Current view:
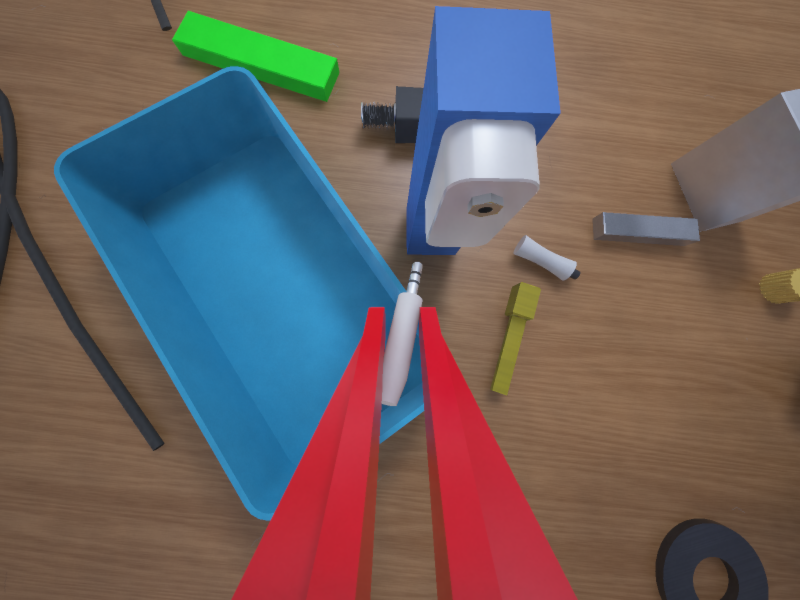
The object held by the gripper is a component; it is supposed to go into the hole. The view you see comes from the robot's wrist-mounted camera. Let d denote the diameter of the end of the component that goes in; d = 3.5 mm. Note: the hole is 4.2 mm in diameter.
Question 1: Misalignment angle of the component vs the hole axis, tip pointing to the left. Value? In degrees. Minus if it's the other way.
-9
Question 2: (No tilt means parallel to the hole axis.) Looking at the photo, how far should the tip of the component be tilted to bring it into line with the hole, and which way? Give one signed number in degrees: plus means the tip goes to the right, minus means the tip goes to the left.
-9°
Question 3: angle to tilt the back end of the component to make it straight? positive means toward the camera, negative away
-22°
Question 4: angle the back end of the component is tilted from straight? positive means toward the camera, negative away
+22°
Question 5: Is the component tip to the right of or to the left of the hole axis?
Left
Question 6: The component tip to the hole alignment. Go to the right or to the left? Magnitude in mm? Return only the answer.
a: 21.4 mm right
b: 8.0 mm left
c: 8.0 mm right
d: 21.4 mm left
a
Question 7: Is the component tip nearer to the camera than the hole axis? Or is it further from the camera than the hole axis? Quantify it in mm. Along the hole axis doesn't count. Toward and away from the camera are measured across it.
Further, 14.4 mm
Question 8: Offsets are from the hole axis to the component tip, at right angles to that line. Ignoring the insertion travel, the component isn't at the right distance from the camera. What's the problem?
It's too far from the camera.
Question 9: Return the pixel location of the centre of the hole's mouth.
(485, 209)
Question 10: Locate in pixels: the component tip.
(417, 264)
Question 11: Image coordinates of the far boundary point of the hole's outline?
(484, 212)
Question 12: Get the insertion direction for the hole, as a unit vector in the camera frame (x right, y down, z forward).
[0.00, -0.99, 0.17]
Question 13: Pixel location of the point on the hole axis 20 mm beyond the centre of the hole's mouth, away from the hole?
(488, 277)
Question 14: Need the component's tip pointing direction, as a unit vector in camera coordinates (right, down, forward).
[0.20, -0.85, 0.49]
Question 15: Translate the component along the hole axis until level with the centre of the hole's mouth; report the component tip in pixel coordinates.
(417, 232)
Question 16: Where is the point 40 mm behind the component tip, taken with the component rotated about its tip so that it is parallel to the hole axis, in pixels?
(419, 385)
